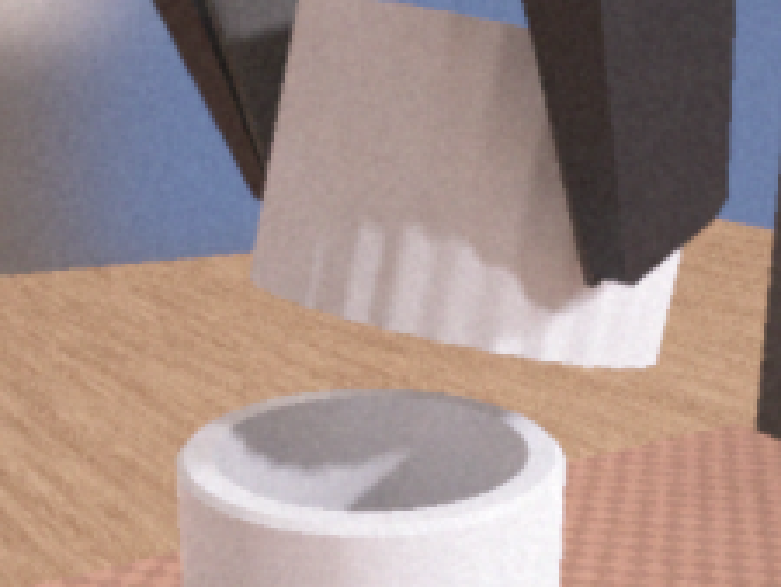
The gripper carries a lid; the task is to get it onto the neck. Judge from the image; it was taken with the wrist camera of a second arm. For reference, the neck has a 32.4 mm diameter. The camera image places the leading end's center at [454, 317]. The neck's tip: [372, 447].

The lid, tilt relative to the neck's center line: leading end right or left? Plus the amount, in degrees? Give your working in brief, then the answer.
Leading end at [454, 317]
20 mm back along its center line: [500, 93]
If it were straight, that would be at [458, 89]
The difference has a component of 43.0 px right
At about 11.61 px/mm, that's 43.0 / 11.61 = 3.7 mm
Its tail end leans asin(3.7 / 20) = 11° that way, so its leading end points left
So: Left, 11°

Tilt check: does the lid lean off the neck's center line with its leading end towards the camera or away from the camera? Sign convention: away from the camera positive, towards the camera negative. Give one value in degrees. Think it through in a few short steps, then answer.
If it were straight, the lid would be seen about 74° from end-on
It's seen about 83° from end-on
Its tail end leans 83 - 74 = 9° away from the camera, so its leading end points towards the camera
So: -9

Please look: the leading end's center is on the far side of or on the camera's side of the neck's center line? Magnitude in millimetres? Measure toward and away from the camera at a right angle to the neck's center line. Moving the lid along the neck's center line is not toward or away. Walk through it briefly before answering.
Leading end at [454, 317], neck at [372, 447]
Gap along the axis ≈ 8.6 mm
Pushed straight on, it lands at [453, 406]
Its miss has a component of 41.3 px away from the camera
Scale that way ≈ 3.96 px/mm
Offset = 41.3 / 3.96 = 10.4 mm
So: Far side, 10.4 mm

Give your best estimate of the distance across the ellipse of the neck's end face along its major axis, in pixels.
371 px

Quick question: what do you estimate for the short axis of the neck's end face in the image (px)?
136 px

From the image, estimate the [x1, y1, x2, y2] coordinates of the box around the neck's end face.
[184, 388, 555, 524]

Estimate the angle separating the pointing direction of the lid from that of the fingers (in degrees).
34°

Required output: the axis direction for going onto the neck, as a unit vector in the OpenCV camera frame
[-0.03, 0.94, 0.33]

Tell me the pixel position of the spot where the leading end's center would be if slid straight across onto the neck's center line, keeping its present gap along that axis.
[372, 350]
